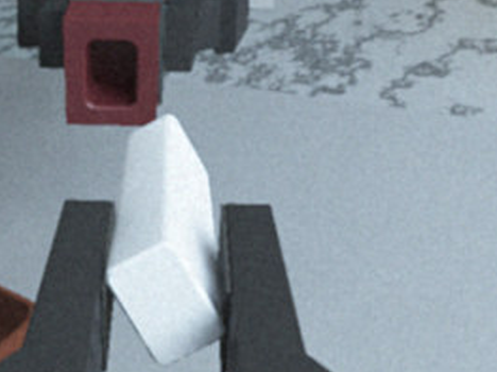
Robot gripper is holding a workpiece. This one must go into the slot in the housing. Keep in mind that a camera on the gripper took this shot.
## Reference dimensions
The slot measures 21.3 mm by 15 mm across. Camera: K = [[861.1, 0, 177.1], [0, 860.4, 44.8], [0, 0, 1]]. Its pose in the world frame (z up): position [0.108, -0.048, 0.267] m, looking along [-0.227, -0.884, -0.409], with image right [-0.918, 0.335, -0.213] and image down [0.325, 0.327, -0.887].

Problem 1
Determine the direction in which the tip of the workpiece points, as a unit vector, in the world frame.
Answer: [-0.28, -0.93, -0.21]
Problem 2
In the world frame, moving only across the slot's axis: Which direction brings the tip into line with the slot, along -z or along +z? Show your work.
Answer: Move right ≈ -17.1 mm, along [-0.89, 0.33, -0.32]
Move farther from the camera ≈ 3.5 mm, along [0.32, -0.06, -0.94]
z: -17.1 × -0.32 + 3.5 × -0.94 = 2.2 mm
Answer: +z
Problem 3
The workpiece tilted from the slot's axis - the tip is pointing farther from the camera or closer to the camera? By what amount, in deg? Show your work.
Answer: If it were straight, the workpiece would be seen about 29° from end-on
It's seen about 19° from end-on
Its tail end leans 29 - 19 = 10° closer to the camera, so its tip points farther from the camera
Answer: 10° farther
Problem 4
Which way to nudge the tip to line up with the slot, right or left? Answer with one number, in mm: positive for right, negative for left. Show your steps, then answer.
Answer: Tip at (167, 157), slot at (110, 74)
Gap along the axis ≈ 52.6 mm
Pushed straight in, it lands at (169, 70)
Its miss has a component of 58.2 px right
Scale that way ≈ 3.4 px/mm
Offset = 58.2 / 3.4 = 17.1 mm
Answer: -17.1
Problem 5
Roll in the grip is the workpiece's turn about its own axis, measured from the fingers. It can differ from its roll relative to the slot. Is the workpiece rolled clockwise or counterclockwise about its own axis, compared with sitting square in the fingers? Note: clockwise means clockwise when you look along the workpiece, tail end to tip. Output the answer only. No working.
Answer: counterclockwise
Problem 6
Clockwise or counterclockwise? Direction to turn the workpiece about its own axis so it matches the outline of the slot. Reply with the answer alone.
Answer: clockwise
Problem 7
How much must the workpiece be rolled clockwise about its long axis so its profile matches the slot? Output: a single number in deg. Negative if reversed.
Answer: +30
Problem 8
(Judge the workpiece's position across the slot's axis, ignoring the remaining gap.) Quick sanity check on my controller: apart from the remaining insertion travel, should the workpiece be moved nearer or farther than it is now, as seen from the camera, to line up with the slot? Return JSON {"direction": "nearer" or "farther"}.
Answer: {"direction": "farther"}
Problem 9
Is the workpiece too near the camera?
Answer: Yes
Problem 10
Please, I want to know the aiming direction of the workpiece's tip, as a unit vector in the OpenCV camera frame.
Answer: [-0.01, -0.21, 0.98]
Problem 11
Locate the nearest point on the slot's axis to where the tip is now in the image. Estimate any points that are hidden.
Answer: (94, 163)
